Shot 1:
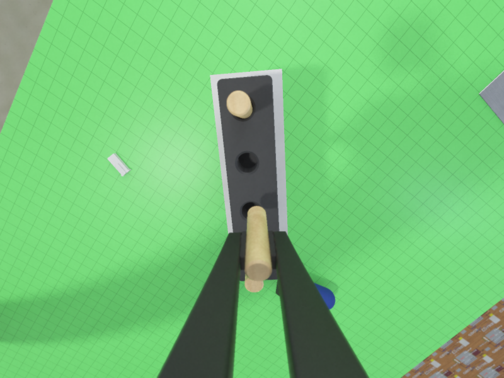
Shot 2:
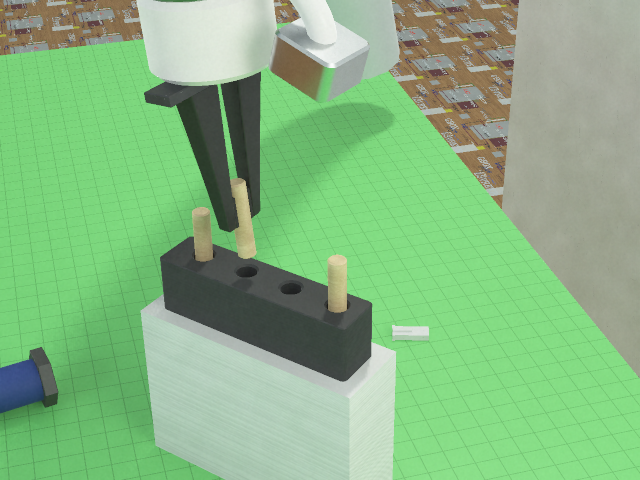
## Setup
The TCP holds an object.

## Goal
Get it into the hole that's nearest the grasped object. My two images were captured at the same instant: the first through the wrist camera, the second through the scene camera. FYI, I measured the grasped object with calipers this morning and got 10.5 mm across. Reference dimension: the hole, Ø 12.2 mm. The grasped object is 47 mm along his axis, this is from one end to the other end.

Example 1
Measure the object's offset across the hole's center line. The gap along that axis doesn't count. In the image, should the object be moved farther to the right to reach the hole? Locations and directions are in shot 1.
No
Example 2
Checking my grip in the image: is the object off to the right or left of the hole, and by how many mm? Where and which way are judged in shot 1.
Right, 3.4 mm
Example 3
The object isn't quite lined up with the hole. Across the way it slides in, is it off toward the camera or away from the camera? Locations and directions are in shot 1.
toward
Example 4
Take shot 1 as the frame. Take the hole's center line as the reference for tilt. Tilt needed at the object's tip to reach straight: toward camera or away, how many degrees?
Away, 6°
